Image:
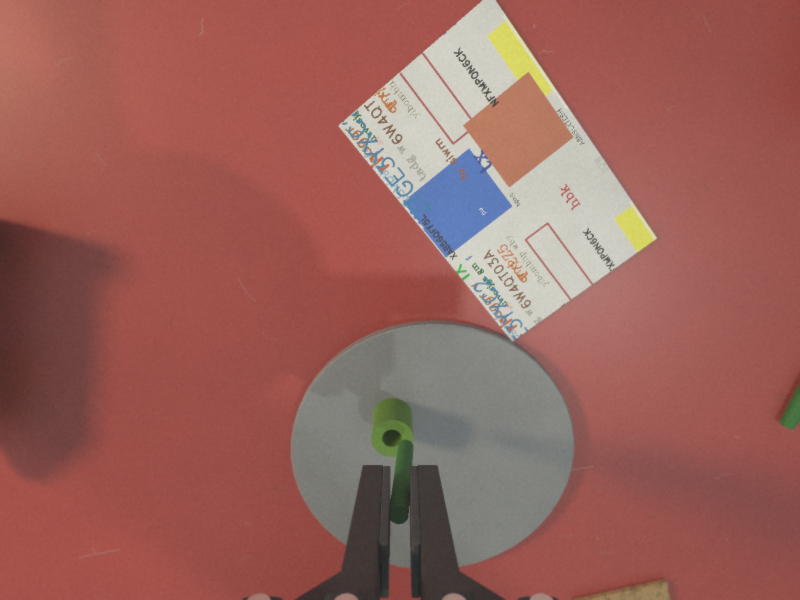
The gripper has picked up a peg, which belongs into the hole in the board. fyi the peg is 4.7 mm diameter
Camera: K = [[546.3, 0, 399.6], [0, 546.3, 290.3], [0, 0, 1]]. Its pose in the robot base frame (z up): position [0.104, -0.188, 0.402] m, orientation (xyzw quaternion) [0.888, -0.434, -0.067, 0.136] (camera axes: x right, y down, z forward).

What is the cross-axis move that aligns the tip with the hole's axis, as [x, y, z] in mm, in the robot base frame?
[-3.6, 2.4, 0.0]
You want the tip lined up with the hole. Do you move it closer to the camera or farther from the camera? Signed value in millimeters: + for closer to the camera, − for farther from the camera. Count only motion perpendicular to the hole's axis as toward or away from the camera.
-1
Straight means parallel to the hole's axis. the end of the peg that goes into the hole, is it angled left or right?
right
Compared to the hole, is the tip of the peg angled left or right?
Right.
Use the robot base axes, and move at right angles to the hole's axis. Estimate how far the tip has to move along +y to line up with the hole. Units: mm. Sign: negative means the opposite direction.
2
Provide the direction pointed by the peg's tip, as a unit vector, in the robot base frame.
[-0.07, -0.12, -0.99]
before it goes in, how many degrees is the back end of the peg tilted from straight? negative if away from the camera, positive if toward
+7°
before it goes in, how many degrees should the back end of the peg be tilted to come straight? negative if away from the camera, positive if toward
-7°
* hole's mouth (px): (392, 438)
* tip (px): (405, 446)
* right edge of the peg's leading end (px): (413, 446)
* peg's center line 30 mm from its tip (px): (399, 502)
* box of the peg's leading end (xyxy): [398, 439, 413, 453]
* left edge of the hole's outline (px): (382, 438)
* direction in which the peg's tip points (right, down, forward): [0.06, -0.17, 0.98]
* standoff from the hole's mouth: 6 mm
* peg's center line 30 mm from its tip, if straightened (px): (407, 517)
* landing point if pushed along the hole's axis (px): (405, 434)
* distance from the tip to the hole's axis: 4 mm
